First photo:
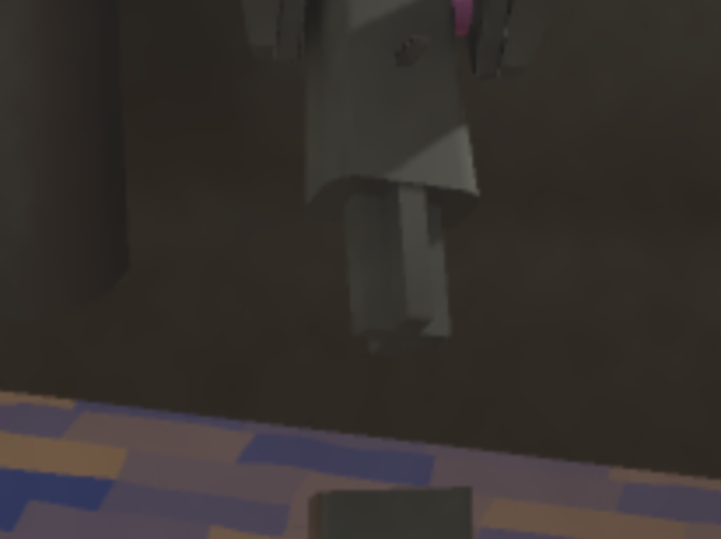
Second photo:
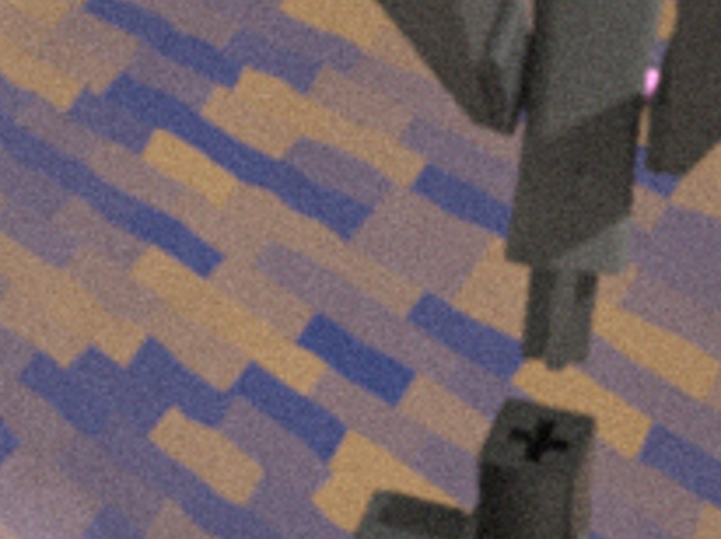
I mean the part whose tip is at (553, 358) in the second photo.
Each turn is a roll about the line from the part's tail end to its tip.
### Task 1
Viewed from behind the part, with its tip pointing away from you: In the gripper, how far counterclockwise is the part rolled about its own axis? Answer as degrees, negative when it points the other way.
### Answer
+16
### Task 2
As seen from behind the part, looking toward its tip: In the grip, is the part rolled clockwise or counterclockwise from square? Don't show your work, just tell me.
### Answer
counterclockwise
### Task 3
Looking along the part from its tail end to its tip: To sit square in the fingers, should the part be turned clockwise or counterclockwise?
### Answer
clockwise
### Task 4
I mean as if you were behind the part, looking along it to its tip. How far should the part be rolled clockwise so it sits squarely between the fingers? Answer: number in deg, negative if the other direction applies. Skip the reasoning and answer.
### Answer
+16
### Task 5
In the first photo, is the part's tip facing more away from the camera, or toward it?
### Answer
toward
